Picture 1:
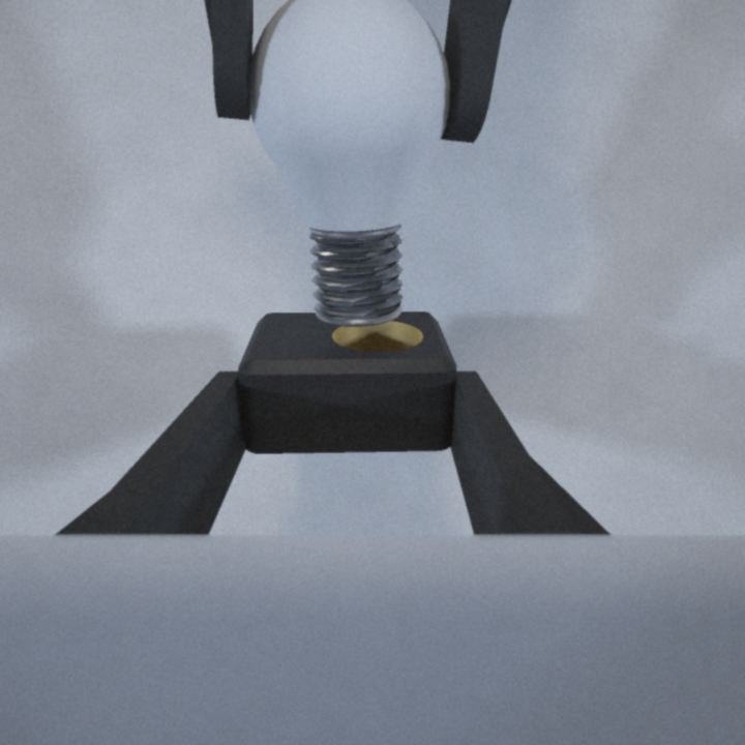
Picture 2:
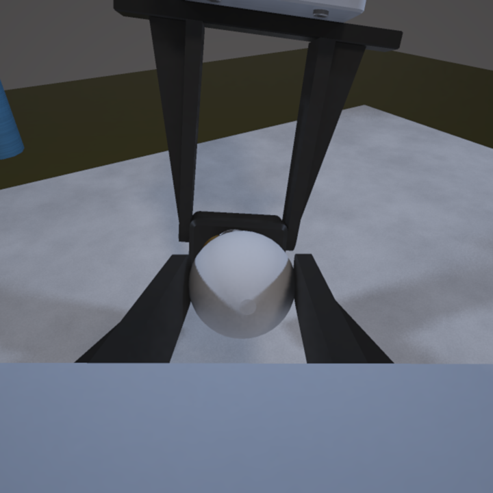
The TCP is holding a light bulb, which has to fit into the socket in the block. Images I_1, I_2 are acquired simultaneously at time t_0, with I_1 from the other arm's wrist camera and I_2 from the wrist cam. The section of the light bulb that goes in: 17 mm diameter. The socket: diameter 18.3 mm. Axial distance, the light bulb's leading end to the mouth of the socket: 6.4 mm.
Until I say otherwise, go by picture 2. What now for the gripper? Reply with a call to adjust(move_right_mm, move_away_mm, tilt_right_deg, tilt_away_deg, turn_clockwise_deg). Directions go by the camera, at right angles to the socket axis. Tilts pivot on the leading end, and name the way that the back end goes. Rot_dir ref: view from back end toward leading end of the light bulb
adjust(-4.5, 4.6, -2, 0, 0)
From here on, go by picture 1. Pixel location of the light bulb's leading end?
(358, 313)
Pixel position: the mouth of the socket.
(377, 335)
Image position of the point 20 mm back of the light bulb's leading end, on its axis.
(354, 204)
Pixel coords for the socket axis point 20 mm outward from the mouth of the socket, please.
(378, 235)
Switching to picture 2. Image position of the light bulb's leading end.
(233, 248)
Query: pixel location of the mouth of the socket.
(223, 255)
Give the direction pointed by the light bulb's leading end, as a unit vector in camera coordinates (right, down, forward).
[-0.10, -0.29, 0.95]
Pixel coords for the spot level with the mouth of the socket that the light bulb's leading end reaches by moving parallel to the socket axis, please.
(233, 244)
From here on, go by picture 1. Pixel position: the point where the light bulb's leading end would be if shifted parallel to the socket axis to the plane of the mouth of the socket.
(359, 344)
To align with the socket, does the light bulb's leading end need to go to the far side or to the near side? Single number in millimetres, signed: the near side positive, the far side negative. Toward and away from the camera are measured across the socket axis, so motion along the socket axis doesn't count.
-5.3
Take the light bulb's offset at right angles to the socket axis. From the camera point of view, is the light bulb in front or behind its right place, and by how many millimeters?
In front, 5.3 mm
